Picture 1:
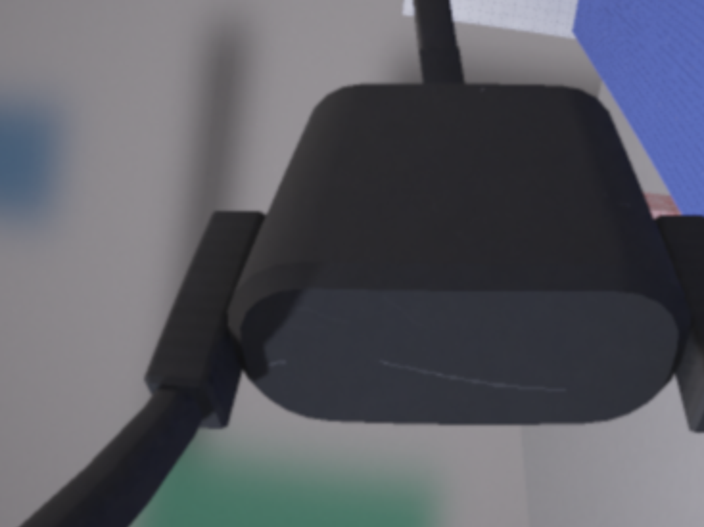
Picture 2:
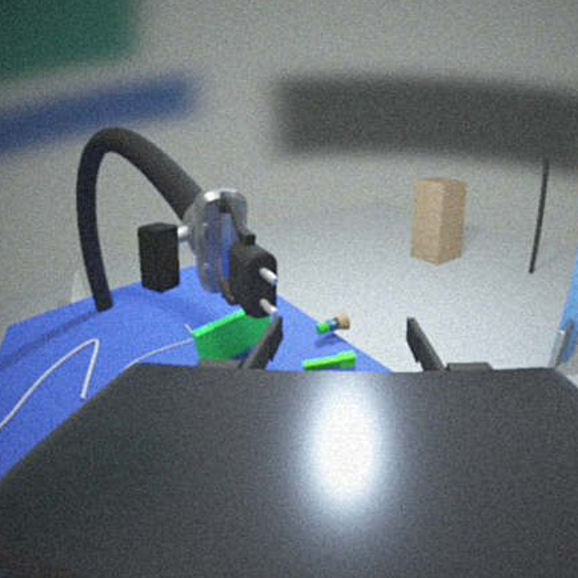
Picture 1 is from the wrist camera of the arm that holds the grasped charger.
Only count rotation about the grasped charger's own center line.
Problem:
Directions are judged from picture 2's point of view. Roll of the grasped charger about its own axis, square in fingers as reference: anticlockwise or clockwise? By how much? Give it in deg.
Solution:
0°
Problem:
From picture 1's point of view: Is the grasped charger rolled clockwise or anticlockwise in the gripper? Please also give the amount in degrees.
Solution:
0°
